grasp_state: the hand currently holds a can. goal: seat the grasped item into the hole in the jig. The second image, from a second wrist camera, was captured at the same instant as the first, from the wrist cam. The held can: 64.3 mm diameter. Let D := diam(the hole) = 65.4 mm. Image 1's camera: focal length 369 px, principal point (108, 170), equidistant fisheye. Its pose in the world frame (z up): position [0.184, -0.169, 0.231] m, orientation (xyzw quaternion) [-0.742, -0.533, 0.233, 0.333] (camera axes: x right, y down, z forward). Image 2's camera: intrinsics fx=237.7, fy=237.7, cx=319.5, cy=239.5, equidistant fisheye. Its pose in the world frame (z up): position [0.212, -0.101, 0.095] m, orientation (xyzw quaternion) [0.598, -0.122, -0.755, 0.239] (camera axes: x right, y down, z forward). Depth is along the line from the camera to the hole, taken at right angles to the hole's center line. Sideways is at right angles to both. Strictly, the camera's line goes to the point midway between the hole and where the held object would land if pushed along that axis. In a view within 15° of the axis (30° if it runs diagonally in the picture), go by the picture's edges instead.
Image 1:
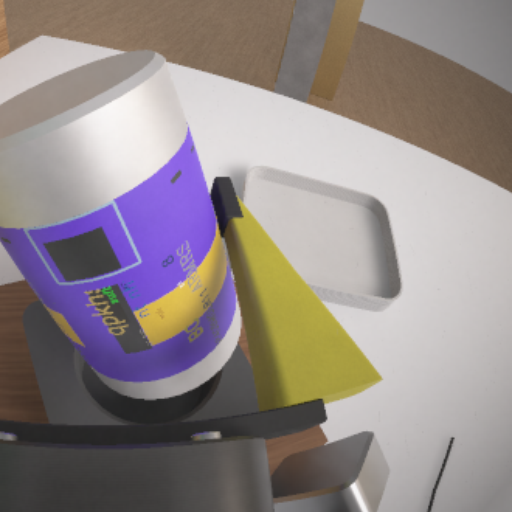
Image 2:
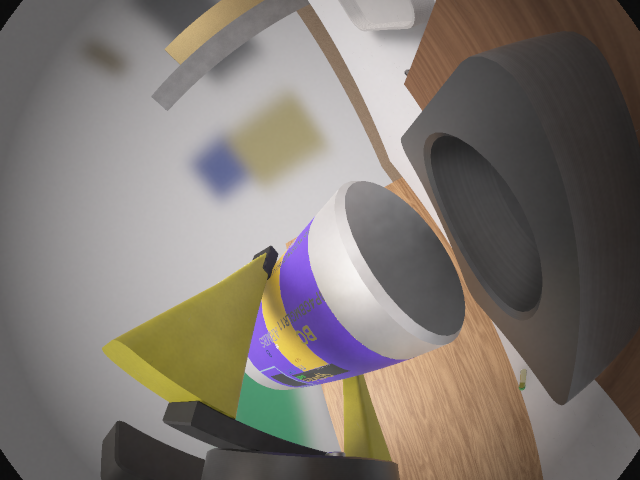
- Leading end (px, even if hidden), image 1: (164, 332)
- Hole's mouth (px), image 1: (150, 355)
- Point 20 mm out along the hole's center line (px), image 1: (155, 339)
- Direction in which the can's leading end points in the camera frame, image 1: [0.37, 0.84, 0.40]
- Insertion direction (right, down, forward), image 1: [-0.01, 0.74, 0.67]
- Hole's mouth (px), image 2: (475, 229)
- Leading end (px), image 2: (416, 249)
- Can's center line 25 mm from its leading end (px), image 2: (366, 284)
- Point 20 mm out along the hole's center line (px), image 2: (426, 257)
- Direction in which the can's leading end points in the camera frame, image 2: [0.55, -0.57, -0.61]
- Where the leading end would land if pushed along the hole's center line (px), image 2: (470, 218)
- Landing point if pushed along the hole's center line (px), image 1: (157, 350)

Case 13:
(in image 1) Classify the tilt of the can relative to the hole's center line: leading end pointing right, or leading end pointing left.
Right

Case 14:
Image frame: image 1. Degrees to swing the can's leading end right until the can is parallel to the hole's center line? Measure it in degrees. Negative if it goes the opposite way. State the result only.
-27

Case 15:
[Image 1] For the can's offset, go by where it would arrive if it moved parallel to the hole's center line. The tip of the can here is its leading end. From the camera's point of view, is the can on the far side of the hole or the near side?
The far side

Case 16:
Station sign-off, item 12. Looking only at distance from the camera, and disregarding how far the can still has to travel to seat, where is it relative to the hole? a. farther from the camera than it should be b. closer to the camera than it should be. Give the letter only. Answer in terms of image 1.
a

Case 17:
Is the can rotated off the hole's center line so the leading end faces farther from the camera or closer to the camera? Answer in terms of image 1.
Closer

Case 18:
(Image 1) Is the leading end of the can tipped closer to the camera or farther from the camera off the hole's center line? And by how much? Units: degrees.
7° closer
